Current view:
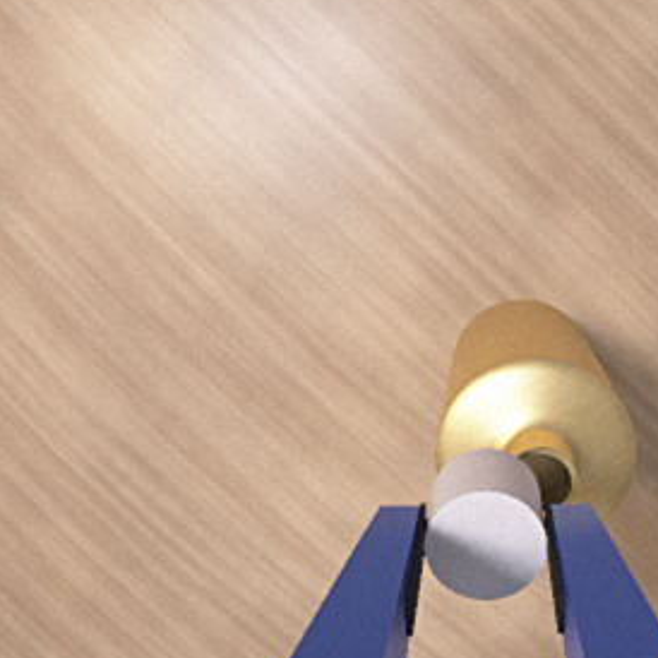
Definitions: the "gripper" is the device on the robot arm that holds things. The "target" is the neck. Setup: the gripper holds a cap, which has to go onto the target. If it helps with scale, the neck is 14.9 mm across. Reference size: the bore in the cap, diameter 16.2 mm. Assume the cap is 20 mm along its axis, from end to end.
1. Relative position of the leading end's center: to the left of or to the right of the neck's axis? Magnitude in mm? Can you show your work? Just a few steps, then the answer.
Leading end at (485, 498), neck at (540, 483)
Gap along the axis ≈ 10.9 mm
Pushed straight on, it lands at (486, 477)
Its miss has a component of 54.2 px to the left
Scale that way ≈ 5.15 px/mm
Offset = 54.2 / 5.15 = 10.5 mm
So: Left, 10.5 mm
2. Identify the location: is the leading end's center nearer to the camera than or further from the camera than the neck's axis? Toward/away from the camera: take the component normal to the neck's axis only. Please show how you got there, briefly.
Leading end at (485, 498), neck at (540, 483)
Gap along the axis ≈ 10.9 mm
Pushed straight on, it lands at (486, 477)
Its miss has a component of 10.0 px nearer to the camera
Scale that way ≈ 4.81 px/mm
Offset = 10.0 / 4.81 = 2.1 mm
So: Nearer
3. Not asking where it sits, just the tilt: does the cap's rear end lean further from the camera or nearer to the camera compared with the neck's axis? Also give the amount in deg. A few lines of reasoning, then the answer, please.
If it were straight, the cap would be seen about 21° from end-on
It's seen about 23° from end-on
Its rear end leans 23 - 21 = 2° further from the camera, so its leading end points nearer to the camera
So: Further, 2°
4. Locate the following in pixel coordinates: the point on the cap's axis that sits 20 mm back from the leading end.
(485, 546)
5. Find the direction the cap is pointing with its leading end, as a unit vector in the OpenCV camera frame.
[-0.03, -0.20, 0.98]
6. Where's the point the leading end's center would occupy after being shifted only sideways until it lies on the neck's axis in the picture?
(544, 504)
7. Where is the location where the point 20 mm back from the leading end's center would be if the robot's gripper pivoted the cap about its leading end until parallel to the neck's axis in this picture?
(485, 542)
